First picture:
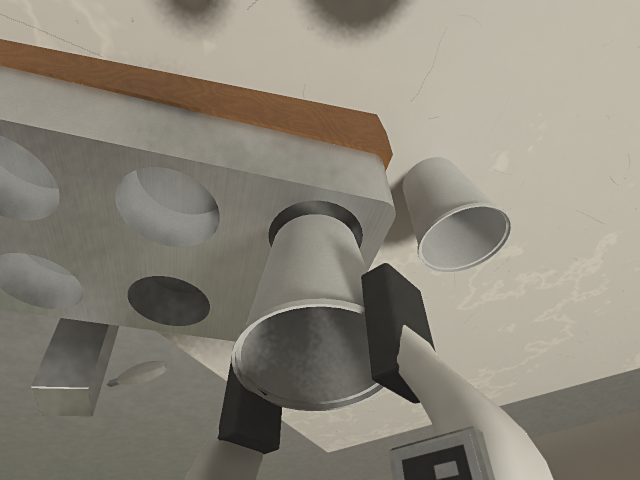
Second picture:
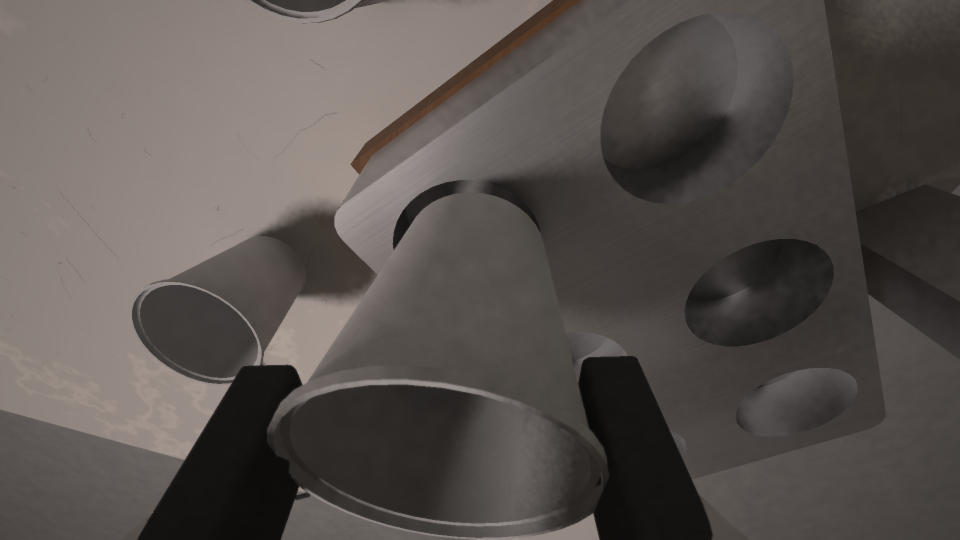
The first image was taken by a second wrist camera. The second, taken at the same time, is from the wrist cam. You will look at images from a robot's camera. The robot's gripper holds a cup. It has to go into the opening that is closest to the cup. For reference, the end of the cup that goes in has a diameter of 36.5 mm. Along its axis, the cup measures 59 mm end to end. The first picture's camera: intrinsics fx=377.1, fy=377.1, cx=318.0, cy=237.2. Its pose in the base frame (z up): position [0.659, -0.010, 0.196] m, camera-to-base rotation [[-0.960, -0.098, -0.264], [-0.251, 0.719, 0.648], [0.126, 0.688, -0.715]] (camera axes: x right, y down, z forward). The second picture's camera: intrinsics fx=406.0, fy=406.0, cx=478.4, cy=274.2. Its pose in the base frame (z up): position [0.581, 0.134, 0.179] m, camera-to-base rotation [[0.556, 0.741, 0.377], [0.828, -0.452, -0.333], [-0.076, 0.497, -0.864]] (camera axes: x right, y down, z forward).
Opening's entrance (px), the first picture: [315, 238]
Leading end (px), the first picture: [314, 249]
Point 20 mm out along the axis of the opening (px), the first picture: [315, 272]
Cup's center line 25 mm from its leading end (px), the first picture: [315, 289]
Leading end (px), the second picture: [474, 253]
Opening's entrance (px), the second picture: [467, 250]
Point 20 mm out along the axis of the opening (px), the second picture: [465, 295]
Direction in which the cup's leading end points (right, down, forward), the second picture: [0.10, -0.64, 0.76]
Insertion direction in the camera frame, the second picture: [0.00, -0.59, 0.81]
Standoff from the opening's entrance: 4 mm
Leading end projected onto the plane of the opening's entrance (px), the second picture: [475, 245]
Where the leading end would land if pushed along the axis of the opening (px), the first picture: [314, 243]
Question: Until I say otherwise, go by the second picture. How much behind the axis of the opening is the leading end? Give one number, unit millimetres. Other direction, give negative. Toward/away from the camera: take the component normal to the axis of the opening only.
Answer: -2
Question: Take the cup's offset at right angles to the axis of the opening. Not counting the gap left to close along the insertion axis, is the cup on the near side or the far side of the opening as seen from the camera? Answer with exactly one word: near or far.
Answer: near
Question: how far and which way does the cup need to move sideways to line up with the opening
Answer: 2 mm left
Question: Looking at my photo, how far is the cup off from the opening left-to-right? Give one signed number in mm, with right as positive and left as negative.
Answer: +2 mm
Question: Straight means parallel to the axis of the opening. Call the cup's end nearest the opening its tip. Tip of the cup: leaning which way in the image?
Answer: Right
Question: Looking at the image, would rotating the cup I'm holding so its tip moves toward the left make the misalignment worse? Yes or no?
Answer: No
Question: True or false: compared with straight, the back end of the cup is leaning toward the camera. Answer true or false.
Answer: false
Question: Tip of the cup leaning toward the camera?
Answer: Yes
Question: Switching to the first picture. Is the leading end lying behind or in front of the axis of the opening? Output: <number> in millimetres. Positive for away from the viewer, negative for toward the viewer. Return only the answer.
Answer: 3
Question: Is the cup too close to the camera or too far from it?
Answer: Too far
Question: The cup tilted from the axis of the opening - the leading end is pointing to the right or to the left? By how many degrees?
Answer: 1° left
